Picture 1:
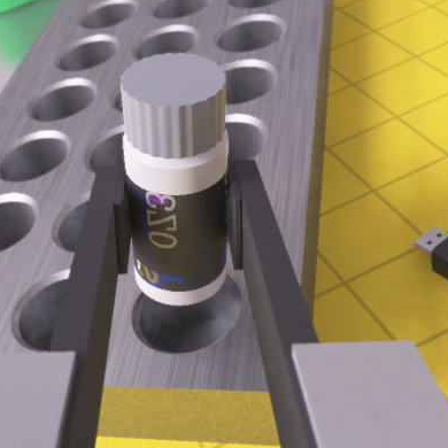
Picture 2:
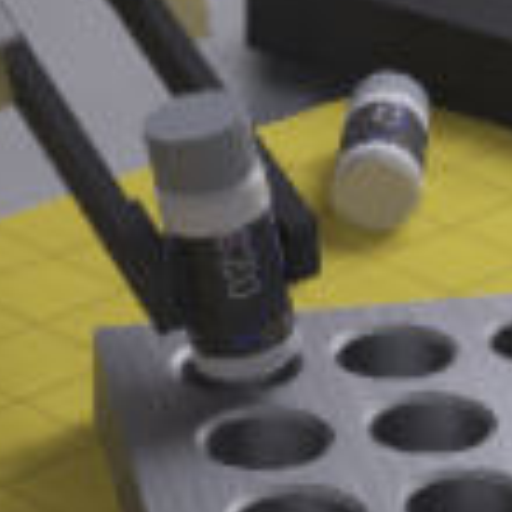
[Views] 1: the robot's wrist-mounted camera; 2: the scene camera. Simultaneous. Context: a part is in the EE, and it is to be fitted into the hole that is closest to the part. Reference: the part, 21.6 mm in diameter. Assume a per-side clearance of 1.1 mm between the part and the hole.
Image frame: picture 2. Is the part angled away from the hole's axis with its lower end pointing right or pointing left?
Right
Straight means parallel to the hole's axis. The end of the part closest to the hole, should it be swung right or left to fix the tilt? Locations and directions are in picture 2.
It should be swung left.
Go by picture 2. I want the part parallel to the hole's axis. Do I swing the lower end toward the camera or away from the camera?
Toward
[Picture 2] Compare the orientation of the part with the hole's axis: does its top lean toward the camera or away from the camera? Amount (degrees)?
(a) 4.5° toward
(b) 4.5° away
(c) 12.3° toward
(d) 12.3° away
a
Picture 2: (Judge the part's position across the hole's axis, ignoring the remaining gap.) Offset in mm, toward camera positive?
5.6 mm
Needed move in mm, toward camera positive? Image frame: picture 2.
-5.6 mm
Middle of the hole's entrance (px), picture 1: (186, 307)
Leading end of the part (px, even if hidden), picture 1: (180, 277)
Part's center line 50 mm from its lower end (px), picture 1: (173, 100)
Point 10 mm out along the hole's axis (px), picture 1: (176, 278)
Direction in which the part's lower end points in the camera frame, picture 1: [0.04, 0.79, 0.61]
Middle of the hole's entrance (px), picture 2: (237, 363)
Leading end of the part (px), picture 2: (249, 357)
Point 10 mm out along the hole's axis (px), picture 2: (236, 319)
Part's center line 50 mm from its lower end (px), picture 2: (199, 138)
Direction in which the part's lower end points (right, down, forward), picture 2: [0.15, 0.87, 0.47]
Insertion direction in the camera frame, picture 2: [-0.04, 0.92, 0.39]
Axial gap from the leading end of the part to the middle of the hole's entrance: 4.2 mm
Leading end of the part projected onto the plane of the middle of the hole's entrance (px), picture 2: (249, 376)
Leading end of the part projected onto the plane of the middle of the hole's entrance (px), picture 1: (184, 288)
